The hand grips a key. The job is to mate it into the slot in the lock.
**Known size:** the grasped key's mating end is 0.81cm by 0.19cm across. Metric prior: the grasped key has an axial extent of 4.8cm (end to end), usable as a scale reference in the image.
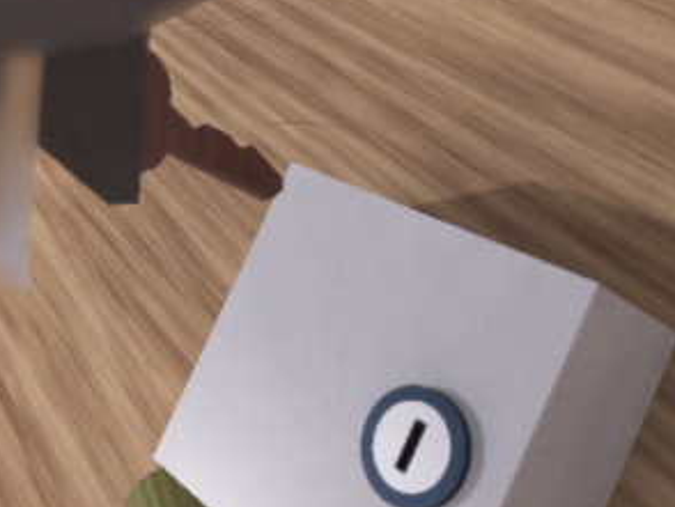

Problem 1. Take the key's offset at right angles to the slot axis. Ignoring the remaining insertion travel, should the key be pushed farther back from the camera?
No.

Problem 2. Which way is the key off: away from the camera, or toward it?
away

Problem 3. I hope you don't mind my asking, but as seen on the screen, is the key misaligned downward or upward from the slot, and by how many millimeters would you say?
Upward, 31.4 mm

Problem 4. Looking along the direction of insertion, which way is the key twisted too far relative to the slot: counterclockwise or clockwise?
counterclockwise

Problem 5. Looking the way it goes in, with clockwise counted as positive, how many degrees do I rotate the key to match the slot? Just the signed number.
+32
